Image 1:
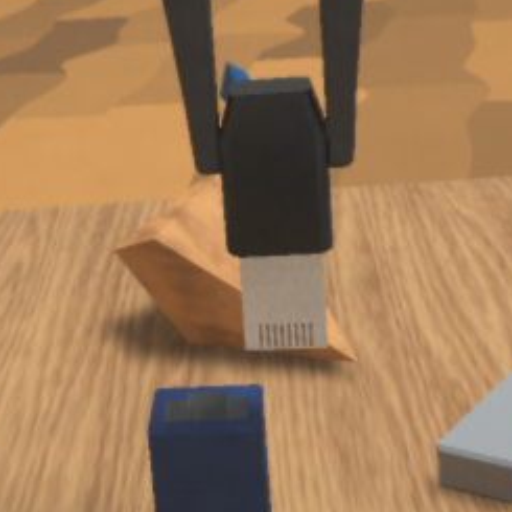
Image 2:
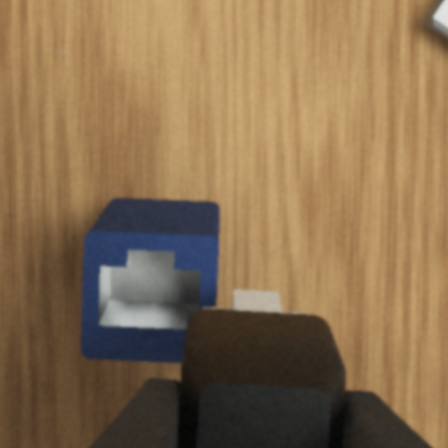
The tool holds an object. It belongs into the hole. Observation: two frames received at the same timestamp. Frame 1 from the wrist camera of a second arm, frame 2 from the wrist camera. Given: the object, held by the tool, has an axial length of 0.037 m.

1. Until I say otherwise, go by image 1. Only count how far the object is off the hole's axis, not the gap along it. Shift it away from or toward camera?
Away
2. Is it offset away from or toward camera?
Toward
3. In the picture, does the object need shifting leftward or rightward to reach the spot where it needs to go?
It needs shifting leftward.
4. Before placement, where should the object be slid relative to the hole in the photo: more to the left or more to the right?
It should be slid more to the left.
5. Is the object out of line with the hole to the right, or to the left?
right
